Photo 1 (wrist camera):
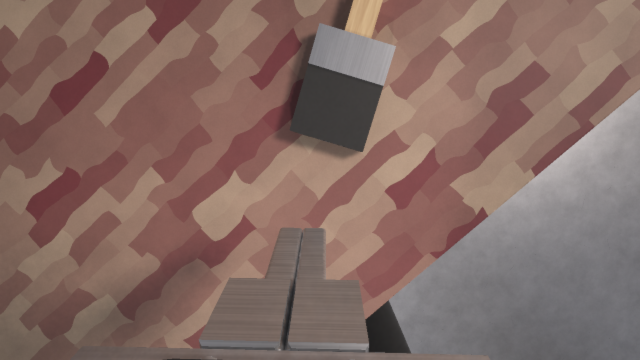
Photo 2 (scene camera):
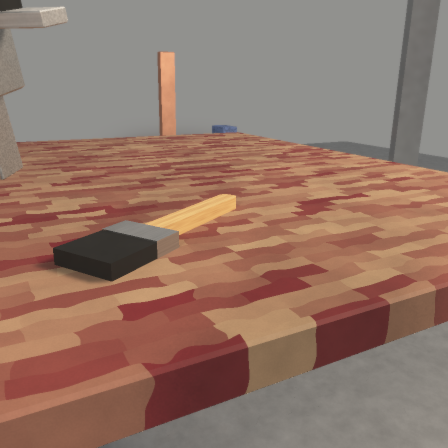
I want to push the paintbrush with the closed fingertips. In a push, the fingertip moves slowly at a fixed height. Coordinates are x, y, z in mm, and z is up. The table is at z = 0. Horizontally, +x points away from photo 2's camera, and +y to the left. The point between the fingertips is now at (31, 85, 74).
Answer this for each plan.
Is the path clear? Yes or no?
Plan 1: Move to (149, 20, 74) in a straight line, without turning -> Yes
